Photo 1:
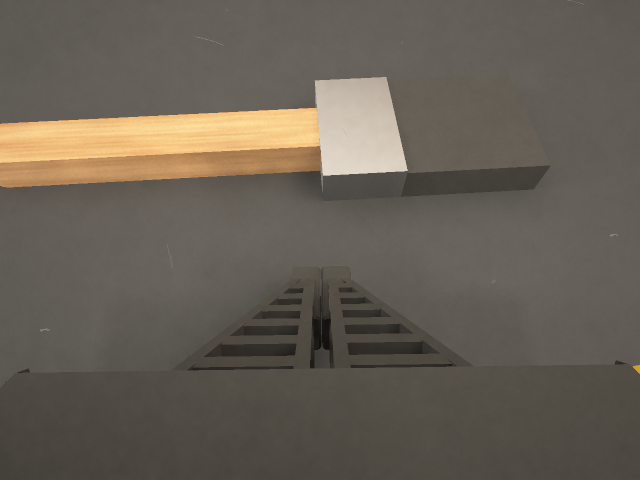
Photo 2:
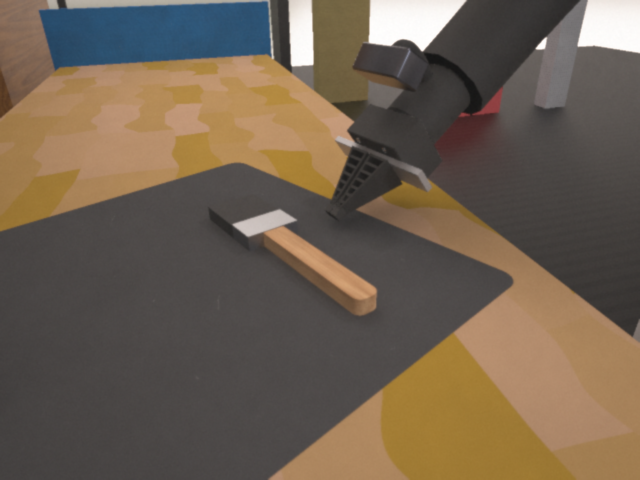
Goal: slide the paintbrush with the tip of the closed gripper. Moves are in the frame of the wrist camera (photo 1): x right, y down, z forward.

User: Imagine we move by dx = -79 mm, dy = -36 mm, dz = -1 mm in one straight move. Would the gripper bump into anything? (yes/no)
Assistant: no

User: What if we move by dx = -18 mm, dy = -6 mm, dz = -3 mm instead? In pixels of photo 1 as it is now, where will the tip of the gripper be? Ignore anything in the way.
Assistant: (252, 260)
